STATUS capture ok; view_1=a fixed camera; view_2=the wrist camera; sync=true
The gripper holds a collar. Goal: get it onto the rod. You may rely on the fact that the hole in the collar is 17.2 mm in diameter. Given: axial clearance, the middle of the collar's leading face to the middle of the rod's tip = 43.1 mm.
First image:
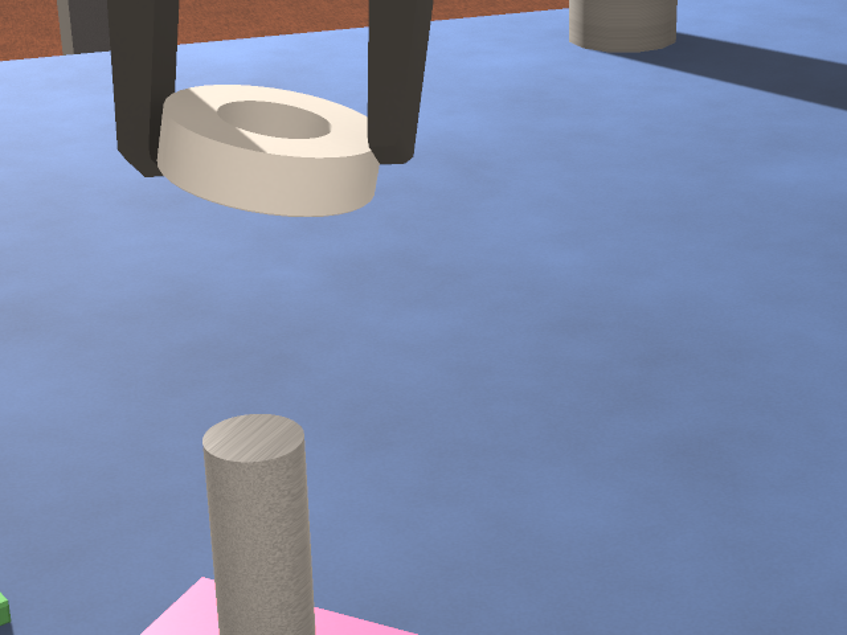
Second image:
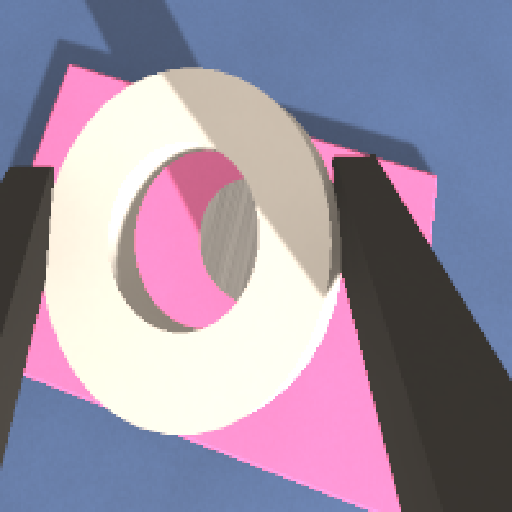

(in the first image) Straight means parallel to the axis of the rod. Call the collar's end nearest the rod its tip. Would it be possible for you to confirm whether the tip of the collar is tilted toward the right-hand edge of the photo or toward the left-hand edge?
It is tilted toward the left-hand edge.
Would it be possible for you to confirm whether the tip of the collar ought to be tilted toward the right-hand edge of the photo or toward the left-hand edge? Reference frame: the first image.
It ought to be tilted toward the right-hand edge.
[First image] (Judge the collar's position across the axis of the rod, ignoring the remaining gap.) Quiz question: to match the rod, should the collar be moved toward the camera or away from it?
Toward it
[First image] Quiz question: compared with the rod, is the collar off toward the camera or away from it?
Away from it
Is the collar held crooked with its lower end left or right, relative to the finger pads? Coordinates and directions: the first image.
left
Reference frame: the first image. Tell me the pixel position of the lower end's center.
[266, 176]
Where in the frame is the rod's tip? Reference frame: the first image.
[253, 437]
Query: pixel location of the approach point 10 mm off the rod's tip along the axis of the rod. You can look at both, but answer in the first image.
[249, 381]
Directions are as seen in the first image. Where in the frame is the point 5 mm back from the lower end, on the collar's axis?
[271, 145]
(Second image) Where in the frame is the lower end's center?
[204, 235]
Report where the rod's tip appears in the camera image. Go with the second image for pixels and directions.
[249, 237]
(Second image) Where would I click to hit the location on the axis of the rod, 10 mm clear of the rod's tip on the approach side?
[247, 231]
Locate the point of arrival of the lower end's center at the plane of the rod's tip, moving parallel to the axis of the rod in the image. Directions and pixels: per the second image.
[224, 261]
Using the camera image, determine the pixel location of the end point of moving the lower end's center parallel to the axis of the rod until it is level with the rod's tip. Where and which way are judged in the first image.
[282, 430]
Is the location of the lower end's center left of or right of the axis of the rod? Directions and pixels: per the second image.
left
